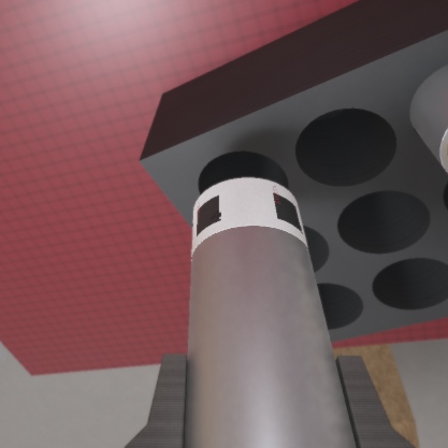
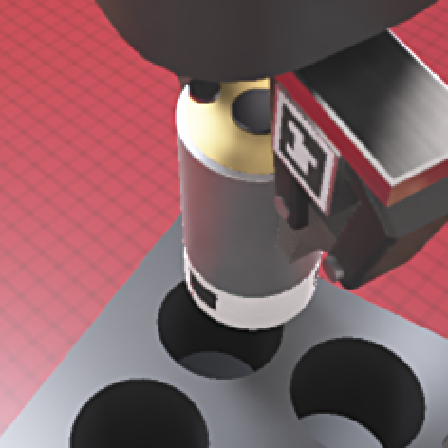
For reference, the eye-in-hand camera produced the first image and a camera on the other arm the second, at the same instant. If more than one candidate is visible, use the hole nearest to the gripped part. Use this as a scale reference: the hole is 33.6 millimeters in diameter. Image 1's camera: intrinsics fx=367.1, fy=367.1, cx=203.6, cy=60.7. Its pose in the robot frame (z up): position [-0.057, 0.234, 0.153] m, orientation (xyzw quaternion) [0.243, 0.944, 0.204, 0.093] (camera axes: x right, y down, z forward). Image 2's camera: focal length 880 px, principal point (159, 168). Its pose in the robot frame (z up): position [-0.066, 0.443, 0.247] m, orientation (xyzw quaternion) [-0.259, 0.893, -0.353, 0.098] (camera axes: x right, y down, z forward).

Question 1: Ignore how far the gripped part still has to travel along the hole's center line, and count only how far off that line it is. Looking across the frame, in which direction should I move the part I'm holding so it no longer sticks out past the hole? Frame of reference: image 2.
To the left.

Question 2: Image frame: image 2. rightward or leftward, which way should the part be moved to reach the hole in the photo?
leftward

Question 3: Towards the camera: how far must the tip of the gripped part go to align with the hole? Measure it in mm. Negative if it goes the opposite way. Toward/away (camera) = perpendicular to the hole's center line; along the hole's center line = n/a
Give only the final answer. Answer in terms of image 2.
5

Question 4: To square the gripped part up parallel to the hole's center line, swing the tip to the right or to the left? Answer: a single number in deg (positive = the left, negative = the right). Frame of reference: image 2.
3

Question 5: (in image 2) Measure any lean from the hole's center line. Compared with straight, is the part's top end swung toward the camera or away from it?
The top end is swung toward the camera.

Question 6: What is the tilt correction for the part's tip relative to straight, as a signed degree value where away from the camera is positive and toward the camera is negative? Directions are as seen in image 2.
-7°

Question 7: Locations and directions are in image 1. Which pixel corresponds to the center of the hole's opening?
(242, 187)

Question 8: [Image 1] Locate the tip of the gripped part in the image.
(245, 212)

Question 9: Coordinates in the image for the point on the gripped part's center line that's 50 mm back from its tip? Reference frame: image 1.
(266, 429)

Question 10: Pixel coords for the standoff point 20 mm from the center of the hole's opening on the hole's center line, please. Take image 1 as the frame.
(244, 232)

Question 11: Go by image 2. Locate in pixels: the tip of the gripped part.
(250, 270)

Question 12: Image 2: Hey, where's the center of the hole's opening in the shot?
(220, 323)

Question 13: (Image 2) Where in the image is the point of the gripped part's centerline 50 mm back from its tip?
(257, 147)

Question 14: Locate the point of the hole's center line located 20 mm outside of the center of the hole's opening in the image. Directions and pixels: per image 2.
(224, 278)

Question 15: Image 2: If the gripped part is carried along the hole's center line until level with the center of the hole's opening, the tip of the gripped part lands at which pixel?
(244, 312)

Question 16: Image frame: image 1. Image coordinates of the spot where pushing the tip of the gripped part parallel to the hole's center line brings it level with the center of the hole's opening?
(244, 171)

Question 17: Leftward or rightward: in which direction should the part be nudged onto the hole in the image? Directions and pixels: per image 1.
Leftward

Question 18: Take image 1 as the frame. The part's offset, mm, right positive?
1 mm
